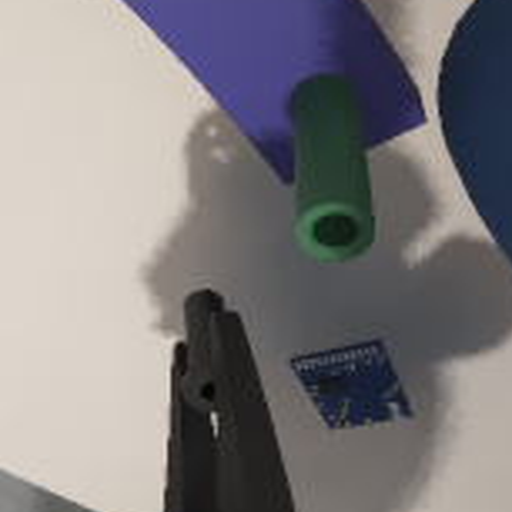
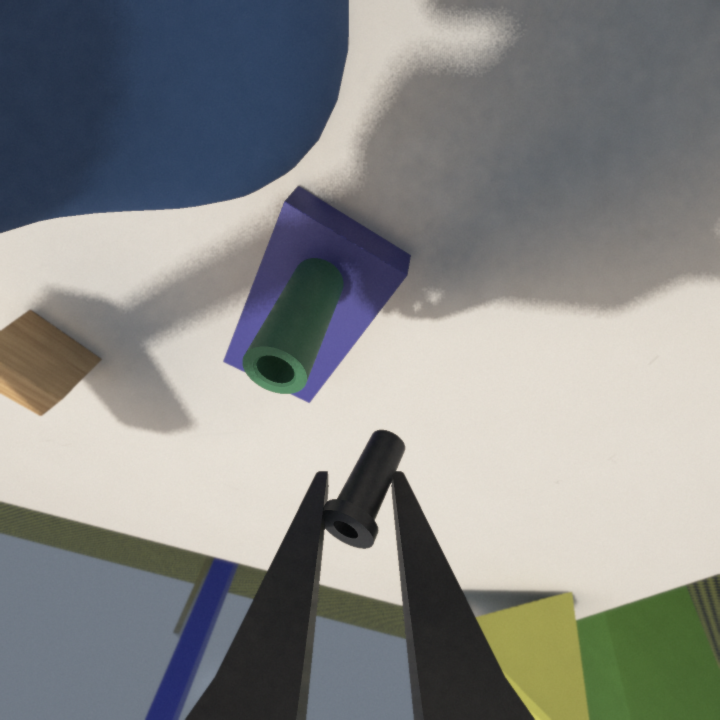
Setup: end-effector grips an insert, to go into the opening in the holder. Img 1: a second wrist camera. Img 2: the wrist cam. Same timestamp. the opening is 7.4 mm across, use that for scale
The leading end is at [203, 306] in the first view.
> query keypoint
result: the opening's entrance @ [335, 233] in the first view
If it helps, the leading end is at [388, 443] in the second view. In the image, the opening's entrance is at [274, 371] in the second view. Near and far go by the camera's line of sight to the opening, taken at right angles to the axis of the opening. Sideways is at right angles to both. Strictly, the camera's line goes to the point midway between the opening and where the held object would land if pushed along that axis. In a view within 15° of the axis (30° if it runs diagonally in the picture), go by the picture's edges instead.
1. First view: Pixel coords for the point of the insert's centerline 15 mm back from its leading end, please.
[212, 372]
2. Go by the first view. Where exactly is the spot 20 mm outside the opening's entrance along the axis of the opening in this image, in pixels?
[337, 341]
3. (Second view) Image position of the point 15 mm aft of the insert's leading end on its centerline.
[355, 509]
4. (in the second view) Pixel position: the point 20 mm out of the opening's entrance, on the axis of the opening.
[228, 465]
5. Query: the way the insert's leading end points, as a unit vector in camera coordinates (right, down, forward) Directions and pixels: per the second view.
[0.41, -0.57, 0.71]
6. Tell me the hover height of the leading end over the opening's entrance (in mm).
4.1 mm
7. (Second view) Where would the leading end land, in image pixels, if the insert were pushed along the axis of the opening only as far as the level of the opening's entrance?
[390, 425]
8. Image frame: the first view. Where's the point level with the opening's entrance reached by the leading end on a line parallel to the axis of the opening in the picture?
[205, 287]
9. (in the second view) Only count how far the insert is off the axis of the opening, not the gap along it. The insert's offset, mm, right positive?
24.7 mm
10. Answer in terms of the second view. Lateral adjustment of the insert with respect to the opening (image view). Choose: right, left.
Left
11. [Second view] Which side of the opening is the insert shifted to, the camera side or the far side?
The far side, 5.9 mm.
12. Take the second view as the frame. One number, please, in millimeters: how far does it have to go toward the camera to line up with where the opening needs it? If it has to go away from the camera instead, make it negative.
+5.9 mm
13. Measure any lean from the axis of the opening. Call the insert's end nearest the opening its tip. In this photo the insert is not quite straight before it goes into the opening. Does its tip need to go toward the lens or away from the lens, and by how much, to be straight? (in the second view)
Toward the lens, 2°
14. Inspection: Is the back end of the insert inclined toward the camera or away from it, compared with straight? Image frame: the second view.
The back end is inclined 2° toward the camera.
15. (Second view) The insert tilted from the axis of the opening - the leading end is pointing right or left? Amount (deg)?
right, 15 degrees
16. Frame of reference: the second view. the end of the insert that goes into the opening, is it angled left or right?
right
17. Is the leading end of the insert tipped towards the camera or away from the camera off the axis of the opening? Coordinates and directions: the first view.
away
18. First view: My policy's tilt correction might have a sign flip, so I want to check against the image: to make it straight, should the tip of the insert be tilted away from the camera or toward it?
The tip should be tilted toward the camera.
